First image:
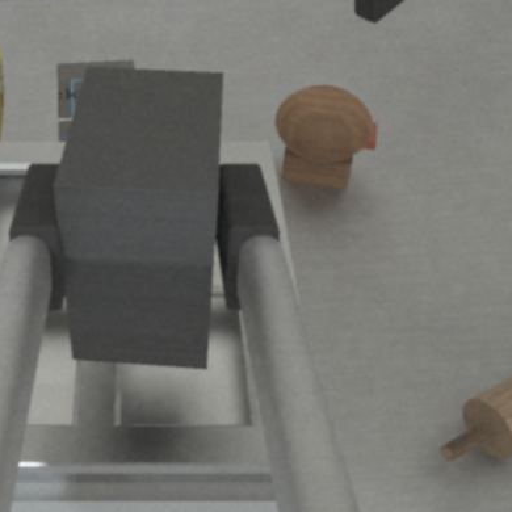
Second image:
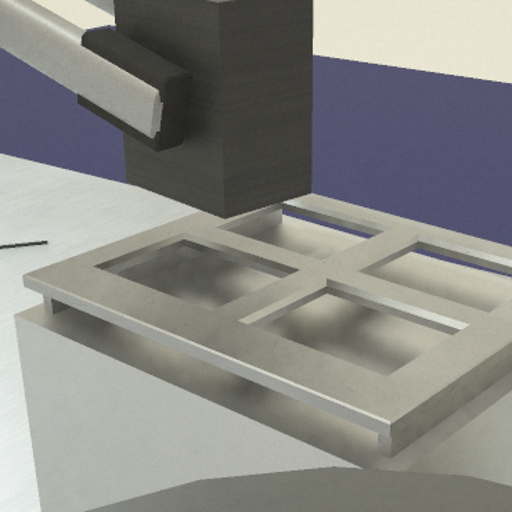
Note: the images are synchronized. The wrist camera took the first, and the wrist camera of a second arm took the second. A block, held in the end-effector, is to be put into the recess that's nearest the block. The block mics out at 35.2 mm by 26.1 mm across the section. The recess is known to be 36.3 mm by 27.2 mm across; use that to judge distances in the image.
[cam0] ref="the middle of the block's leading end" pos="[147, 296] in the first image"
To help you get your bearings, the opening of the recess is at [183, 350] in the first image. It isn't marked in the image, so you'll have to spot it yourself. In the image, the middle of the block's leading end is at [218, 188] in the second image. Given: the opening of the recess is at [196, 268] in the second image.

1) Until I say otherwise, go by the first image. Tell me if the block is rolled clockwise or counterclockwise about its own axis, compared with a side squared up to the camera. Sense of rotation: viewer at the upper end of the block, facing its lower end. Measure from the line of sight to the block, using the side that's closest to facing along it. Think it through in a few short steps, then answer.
Across its lower end, its midline runs from [85, 292] to [210, 300]
Square to the camera, that would run from [85, 297] to [210, 295]
So it's rolled about 6° clockwise
=> clockwise
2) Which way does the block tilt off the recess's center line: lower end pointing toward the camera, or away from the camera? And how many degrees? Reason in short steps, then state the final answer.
Lower end at [147, 296]
30 mm back along its center line: [146, 187]
If it were straight, that would be at [148, 187]
The difference has a component of 0.1 px away from the camera
At about 3.53 px/mm, that's 0.1 / 3.53 = 0.0 mm
Its upper end leans asin(0.0 / 30) = 0° that way
=> 0°
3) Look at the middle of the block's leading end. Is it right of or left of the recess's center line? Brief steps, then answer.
Lower end at [147, 296], recess at [183, 350]
Gap along the axis ≈ 17.6 mm
Pushed straight in, it lands at [147, 349]
Its miss has a component of 35.9 px left
Scale that way ≈ 4.5 px/mm
Offset = 35.9 / 4.5 = 8.0 mm
=> left
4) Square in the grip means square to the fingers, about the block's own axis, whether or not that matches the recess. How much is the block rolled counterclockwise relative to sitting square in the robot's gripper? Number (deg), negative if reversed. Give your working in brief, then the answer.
Across its lower end, its midline runs from [85, 292] to [210, 300]
Square in the fingers, that would run from [85, 296] to [210, 295]
So it's rolled about 6° clockwise
=> -6
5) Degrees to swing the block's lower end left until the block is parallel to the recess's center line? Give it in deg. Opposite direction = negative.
1
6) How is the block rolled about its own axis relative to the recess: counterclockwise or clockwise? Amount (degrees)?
clockwise, 6°
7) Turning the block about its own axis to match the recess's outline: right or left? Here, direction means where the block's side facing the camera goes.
right
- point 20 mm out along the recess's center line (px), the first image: [186, 289]
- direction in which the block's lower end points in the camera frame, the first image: [0.01, 0.76, 0.65]
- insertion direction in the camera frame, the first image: [0.00, 0.76, 0.65]
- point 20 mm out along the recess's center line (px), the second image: [192, 185]
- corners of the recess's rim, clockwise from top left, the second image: [100, 266], [184, 234], [293, 270], [211, 307]
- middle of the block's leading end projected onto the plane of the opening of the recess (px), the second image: [221, 258]
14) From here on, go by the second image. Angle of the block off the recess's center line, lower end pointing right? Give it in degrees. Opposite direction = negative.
0
